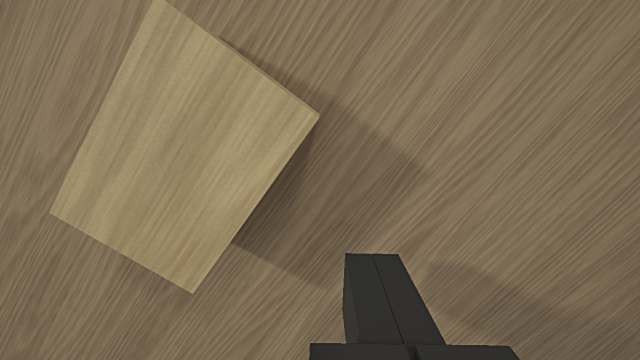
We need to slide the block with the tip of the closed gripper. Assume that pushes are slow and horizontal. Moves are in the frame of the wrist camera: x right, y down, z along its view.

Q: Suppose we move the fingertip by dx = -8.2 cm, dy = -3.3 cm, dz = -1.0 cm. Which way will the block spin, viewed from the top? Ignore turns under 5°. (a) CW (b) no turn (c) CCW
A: a

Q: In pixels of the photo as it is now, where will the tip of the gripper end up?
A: (129, 190)

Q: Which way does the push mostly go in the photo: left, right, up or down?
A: left

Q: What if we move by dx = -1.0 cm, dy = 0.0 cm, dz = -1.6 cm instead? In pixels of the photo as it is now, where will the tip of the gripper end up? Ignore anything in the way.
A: (347, 298)

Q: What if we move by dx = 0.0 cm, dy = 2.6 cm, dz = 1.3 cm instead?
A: (362, 329)
